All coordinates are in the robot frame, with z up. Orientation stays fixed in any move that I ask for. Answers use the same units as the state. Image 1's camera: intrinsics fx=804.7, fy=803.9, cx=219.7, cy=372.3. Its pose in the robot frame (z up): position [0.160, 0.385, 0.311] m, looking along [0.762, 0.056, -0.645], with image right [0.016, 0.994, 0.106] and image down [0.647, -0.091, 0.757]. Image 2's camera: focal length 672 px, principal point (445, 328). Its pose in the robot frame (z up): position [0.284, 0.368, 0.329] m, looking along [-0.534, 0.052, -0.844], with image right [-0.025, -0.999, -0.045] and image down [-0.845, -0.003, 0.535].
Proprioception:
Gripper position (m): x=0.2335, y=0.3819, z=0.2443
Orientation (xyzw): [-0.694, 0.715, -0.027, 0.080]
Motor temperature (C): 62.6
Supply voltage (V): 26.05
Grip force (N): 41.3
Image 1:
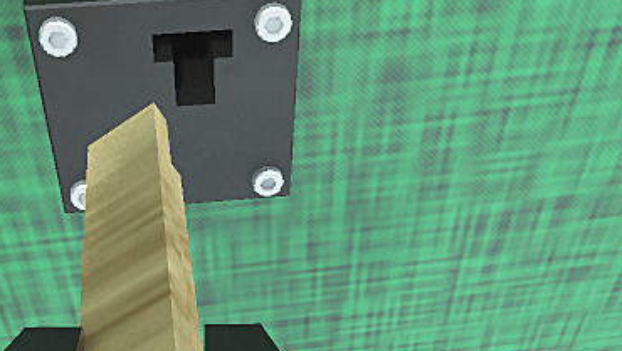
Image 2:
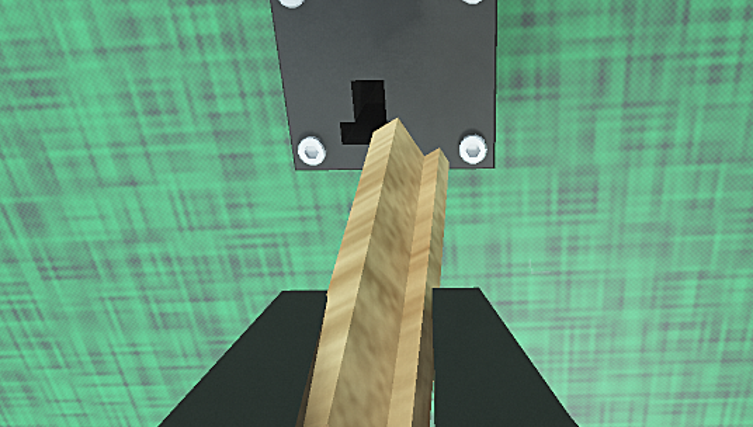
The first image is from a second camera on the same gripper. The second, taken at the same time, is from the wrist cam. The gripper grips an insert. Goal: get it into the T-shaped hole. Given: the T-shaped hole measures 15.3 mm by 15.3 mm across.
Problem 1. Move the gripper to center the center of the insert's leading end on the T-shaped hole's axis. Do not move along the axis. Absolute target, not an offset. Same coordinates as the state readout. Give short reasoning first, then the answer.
Now at x=0.2335, y=0.3819, z=0.2443
Move by x=0.0006, y=0.0110, z=0.0000
x: 0.2335 + 0.0006 = 0.2341
y: 0.3819 + 0.0110 = 0.3929
z: 0.2443 + 0.0000 = 0.2443
Final answer: x=0.2341, y=0.3929, z=0.2443

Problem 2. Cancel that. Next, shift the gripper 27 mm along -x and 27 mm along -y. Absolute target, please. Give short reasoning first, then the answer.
Now at x=0.2335, y=0.3819, z=0.2443
Move by x=-0.0270, y=-0.0270, z=0.0000
x: 0.2335 - 0.0270 = 0.2065
y: 0.3819 - 0.0270 = 0.3549
z: 0.2443 + 0.0000 = 0.2443
Final answer: x=0.2065, y=0.3549, z=0.2443

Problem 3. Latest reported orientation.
[-0.694, 0.715, -0.027, 0.080]
